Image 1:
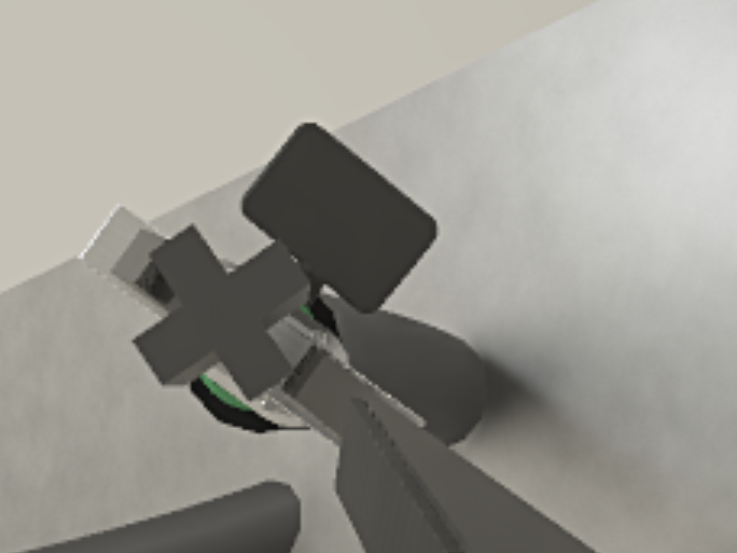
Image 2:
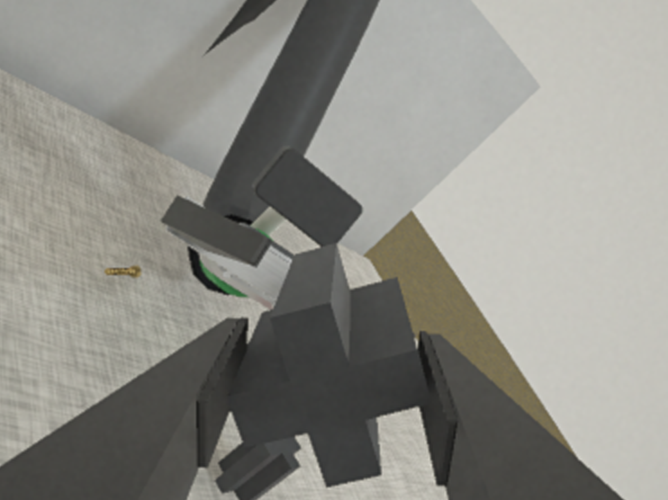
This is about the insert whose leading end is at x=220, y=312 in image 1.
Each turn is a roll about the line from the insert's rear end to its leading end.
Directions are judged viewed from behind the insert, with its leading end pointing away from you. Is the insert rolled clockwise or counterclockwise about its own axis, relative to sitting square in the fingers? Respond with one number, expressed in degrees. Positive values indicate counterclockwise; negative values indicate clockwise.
20
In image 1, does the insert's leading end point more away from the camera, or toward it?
toward
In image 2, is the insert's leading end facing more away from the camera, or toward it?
away
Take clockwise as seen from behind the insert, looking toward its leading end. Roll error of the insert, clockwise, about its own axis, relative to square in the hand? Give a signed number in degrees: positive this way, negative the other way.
-20
